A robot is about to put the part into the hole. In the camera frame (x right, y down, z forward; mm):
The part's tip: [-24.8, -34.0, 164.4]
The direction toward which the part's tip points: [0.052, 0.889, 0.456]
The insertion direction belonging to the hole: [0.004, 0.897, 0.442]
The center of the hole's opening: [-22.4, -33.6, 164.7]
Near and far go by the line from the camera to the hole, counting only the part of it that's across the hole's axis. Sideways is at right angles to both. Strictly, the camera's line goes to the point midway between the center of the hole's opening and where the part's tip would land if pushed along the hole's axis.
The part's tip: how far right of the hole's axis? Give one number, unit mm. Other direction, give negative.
-2

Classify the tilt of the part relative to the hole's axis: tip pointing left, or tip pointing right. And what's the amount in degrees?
3° right

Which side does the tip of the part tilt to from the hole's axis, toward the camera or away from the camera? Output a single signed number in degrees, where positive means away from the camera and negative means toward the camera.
1
